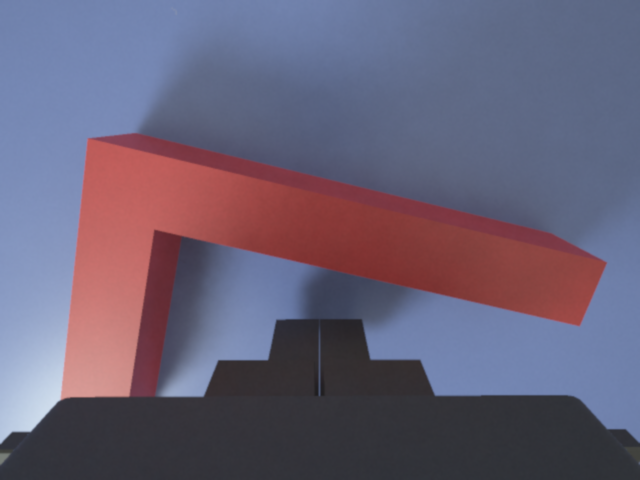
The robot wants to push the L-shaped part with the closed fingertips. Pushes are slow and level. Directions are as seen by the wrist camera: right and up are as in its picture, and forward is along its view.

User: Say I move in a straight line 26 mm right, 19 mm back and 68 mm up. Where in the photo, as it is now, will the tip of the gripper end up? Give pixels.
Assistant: [411, 114]

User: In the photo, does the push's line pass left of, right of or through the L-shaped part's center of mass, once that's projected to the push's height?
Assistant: Right of it

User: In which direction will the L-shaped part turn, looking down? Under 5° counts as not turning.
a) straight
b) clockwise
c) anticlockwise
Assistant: c
